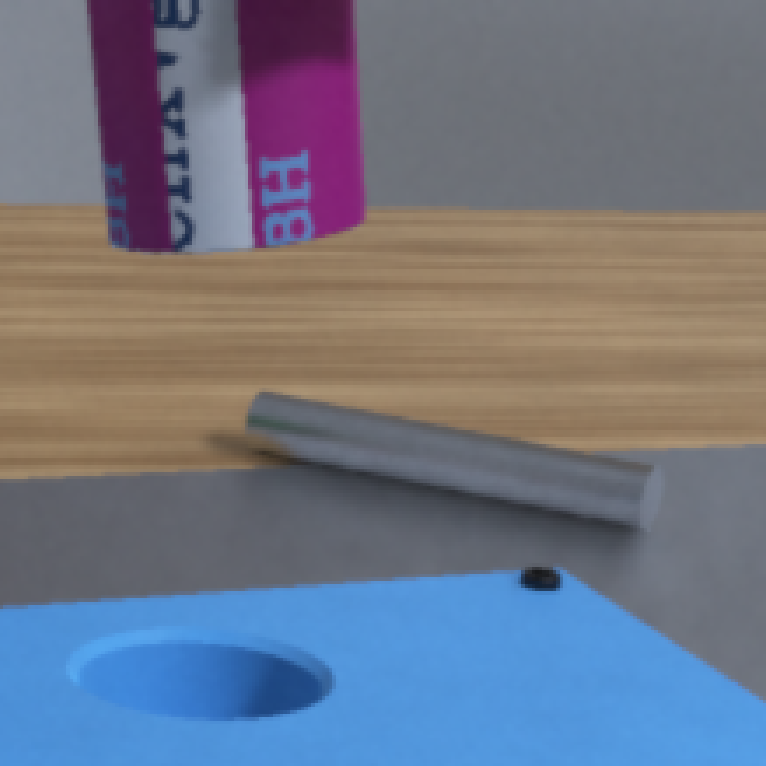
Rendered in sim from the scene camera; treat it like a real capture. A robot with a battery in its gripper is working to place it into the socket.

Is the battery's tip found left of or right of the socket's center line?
right

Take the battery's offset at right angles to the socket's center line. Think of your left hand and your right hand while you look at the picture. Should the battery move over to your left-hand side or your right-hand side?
It should move over to the left-hand side.

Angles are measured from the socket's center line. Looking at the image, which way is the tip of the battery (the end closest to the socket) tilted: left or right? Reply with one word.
right

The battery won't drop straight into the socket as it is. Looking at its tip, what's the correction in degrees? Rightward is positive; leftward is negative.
-8°

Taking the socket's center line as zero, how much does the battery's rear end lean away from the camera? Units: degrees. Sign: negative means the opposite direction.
3

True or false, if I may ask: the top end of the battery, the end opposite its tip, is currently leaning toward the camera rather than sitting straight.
False

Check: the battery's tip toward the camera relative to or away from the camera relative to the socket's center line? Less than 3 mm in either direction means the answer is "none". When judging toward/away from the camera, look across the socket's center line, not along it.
none

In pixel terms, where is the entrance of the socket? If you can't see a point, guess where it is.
[201, 672]

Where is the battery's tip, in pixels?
[237, 232]

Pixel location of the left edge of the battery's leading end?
[109, 244]

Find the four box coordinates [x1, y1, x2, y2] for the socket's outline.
[78, 631, 323, 715]

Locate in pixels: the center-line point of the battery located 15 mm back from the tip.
[225, 73]

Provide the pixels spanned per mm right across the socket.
9.2

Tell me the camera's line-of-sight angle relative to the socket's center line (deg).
71

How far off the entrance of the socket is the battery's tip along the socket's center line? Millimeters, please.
46 mm

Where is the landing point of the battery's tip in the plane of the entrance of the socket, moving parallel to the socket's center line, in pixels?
[208, 669]

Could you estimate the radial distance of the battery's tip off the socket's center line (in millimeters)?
1

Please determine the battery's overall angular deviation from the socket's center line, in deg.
9
